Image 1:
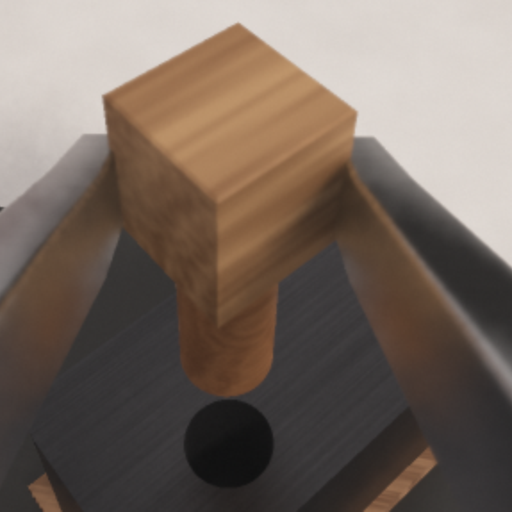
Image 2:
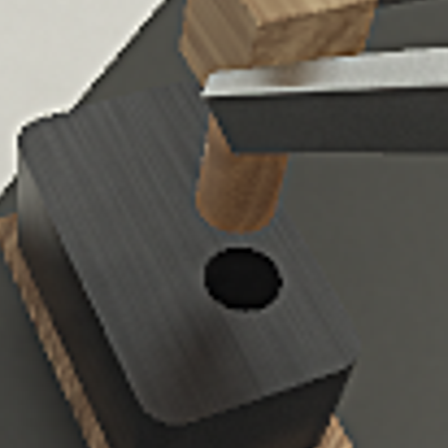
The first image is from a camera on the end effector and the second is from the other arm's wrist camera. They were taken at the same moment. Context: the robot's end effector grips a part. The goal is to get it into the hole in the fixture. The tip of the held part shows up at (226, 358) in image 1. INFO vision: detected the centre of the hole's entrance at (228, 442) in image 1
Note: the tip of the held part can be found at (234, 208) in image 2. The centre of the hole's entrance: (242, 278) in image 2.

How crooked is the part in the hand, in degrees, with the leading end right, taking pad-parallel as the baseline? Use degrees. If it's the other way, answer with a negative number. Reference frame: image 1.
0

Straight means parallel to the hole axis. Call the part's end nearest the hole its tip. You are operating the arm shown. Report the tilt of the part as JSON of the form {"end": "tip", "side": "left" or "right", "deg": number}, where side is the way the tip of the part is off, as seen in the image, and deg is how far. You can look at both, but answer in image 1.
{"end": "tip", "side": "left", "deg": 2}

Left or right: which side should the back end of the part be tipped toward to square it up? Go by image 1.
Left

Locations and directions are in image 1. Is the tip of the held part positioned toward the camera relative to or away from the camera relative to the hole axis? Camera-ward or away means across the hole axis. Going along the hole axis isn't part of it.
away
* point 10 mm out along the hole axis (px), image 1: (227, 419)
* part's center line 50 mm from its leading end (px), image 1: (228, 184)
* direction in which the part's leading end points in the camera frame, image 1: [0.00, 0.73, 0.69]
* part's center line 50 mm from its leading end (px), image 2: (271, 35)
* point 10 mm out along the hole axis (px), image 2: (249, 252)
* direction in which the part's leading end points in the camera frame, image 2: [-0.07, 0.62, 0.78]
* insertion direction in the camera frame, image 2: [-0.06, 0.60, 0.80]
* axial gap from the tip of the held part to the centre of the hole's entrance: 23.3 mm
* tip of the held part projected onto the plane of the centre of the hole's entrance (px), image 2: (220, 271)
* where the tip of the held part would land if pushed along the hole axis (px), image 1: (229, 416)

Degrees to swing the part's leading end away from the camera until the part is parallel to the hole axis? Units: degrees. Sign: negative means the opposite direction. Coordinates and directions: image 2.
+2

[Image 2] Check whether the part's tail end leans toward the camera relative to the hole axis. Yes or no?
no

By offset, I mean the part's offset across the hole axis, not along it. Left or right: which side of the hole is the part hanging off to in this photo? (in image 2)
left

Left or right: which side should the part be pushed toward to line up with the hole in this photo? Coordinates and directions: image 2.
right

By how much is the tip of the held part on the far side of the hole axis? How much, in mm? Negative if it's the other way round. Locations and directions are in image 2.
+0.5

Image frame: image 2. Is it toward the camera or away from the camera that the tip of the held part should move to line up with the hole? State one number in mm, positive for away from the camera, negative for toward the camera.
-0.5
